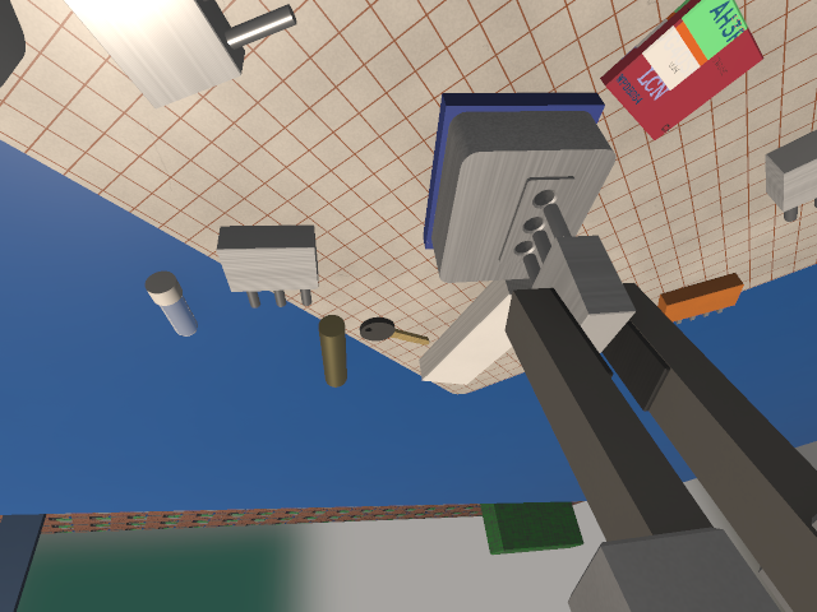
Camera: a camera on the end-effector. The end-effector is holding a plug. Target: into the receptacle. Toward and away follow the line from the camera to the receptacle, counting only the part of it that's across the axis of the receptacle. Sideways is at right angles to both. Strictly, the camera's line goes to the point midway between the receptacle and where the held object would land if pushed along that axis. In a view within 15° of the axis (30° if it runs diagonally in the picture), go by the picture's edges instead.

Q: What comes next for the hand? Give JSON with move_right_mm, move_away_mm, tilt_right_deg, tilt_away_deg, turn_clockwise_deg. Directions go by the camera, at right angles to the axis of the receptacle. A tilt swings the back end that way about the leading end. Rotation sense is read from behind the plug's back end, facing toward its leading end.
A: {"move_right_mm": -0.4, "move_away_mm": 0.7, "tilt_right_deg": 0, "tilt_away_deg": 0, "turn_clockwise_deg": 0}
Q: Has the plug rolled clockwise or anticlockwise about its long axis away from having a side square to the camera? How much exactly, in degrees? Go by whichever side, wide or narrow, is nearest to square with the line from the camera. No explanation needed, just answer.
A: Clockwise, 31°
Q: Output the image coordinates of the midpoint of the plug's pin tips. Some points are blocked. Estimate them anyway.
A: (539,234)
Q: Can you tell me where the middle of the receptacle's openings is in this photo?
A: (534,225)
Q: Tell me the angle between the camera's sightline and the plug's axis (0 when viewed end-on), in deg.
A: 51°
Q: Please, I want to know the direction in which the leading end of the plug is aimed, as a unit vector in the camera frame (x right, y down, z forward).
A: [-0.12, -0.82, 0.57]
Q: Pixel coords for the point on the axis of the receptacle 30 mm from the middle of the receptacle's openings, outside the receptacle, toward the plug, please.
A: (560,293)
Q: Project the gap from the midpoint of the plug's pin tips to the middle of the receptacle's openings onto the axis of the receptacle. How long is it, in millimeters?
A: 5 mm
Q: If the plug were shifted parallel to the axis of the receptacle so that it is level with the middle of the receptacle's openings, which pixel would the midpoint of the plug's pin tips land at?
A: (534,223)
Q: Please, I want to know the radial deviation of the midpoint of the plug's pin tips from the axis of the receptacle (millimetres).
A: 1 mm
